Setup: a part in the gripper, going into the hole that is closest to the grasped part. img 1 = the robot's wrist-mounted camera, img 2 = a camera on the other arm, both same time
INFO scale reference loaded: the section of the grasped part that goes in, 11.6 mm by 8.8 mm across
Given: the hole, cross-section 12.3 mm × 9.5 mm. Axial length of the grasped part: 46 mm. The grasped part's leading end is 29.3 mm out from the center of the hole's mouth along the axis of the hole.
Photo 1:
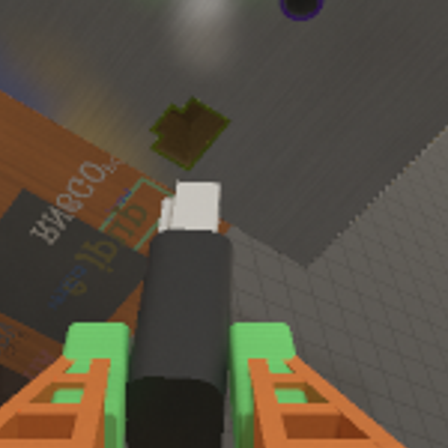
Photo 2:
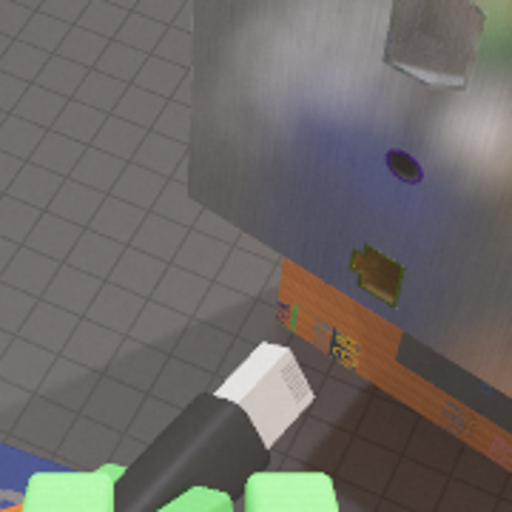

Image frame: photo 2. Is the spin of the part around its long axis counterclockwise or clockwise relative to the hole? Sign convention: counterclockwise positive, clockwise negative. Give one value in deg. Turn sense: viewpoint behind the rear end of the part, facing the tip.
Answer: 34
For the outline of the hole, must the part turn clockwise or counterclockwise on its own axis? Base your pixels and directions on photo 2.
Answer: clockwise
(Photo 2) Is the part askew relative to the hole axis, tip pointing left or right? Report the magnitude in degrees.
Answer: 2° right
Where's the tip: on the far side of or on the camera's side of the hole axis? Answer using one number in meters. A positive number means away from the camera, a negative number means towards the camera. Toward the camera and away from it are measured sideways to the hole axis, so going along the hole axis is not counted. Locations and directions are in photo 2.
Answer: -0.0046
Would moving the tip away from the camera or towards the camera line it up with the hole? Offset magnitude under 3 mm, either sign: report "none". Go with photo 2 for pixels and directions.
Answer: away
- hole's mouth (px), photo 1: (190, 134)
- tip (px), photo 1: (198, 211)
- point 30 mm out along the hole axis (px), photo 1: (183, 234)
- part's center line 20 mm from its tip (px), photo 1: (189, 290)
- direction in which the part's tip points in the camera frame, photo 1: [0.08, -0.55, 0.83]
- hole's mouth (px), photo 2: (380, 276)
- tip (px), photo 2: (289, 369)
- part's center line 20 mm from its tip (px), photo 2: (217, 446)
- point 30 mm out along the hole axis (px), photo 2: (287, 386)
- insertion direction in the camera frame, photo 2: [0.61, -0.65, 0.45]
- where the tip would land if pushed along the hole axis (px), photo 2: (381, 260)
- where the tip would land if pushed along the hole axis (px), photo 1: (203, 115)
